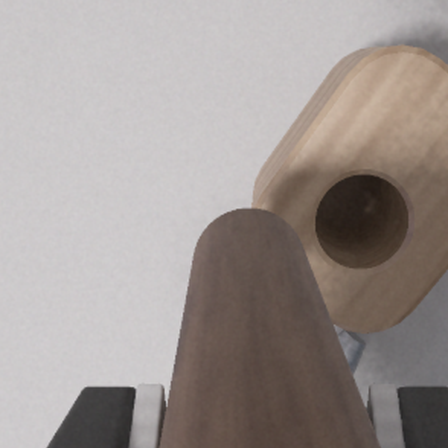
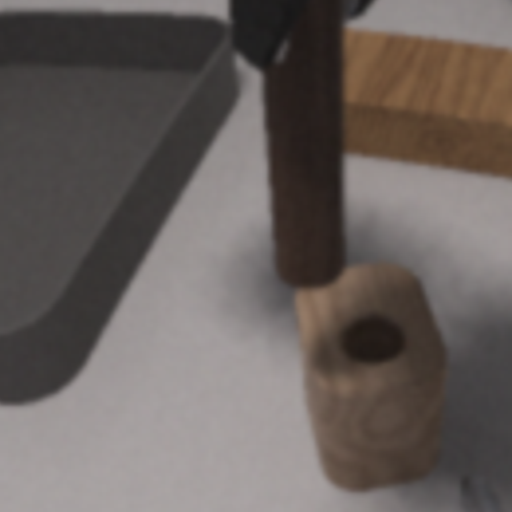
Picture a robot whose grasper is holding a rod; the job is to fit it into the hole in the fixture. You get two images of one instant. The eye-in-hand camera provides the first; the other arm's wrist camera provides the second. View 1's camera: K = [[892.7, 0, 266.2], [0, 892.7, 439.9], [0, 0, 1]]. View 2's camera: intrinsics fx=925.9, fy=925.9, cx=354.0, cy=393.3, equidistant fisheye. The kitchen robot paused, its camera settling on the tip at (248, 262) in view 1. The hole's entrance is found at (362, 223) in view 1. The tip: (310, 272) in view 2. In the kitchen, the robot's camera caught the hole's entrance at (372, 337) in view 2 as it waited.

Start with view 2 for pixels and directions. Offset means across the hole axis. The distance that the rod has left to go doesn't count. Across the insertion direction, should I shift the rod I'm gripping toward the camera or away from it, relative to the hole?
I should shift it away from the camera.
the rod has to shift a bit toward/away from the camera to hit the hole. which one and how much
away, 13.4 mm
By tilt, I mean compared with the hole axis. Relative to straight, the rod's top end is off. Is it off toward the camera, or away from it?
away
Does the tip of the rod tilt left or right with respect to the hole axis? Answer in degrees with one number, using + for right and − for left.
-1
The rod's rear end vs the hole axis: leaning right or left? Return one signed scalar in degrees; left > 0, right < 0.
-1
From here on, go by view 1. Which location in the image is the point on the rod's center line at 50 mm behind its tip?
(260, 383)
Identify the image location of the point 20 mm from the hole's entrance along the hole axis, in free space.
(374, 245)
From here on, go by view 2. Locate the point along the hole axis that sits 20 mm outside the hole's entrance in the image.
(371, 281)
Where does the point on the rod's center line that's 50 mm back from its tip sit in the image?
(302, 72)
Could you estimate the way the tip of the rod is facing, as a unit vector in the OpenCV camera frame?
[0.00, 0.66, 0.75]
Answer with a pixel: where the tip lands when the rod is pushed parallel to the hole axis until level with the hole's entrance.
(319, 379)
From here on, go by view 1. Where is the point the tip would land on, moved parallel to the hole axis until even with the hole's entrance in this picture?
(252, 218)
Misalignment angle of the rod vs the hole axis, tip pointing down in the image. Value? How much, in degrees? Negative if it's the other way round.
0
